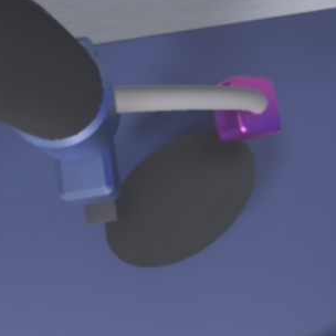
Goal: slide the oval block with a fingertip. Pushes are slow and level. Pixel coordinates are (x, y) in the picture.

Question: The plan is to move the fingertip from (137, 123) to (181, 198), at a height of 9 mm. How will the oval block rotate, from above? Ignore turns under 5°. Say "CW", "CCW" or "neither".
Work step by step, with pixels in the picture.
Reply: In the picture, it goes mostly down.
The center of mass is at (180, 199).
The push's line passes through the center of mass.
Pushing down, through the center of mass, slides it with almost no turn.
Answer: neither
